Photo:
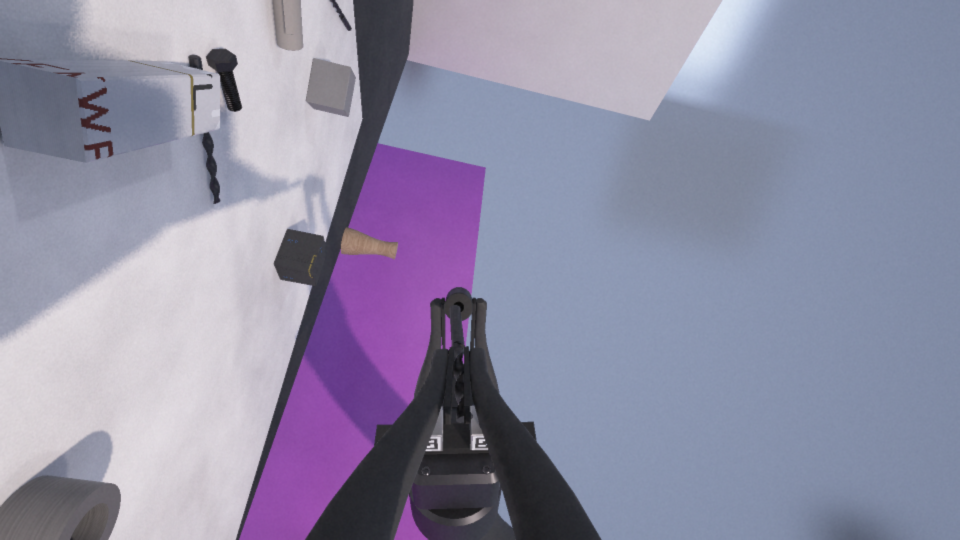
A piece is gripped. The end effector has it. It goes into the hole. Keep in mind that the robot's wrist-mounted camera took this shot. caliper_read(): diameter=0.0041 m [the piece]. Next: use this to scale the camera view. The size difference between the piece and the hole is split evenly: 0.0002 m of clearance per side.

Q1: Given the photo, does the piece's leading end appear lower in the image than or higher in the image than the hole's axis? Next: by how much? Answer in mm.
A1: Higher, 1 mm
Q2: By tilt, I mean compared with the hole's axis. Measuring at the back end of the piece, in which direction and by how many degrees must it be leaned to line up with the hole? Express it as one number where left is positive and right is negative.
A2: +3°
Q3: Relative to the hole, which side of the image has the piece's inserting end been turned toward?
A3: Left
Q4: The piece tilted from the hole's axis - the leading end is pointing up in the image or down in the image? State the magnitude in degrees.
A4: Up, 16 degrees
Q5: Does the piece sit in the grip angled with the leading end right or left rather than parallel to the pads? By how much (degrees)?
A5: Left, 3 degrees
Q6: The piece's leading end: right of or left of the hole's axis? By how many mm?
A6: Left, 1 mm
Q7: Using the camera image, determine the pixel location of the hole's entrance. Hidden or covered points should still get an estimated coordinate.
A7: (458, 307)
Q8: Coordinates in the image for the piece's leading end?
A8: (454, 309)
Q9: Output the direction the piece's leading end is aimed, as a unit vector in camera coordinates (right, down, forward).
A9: [-0.09, -0.34, 0.94]
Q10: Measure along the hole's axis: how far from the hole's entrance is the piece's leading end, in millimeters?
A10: Can't tell exactly when looking along the axis: about 0 to 13 mm. A look from the side would help.
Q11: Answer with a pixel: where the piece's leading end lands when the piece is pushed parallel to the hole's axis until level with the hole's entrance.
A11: (455, 305)
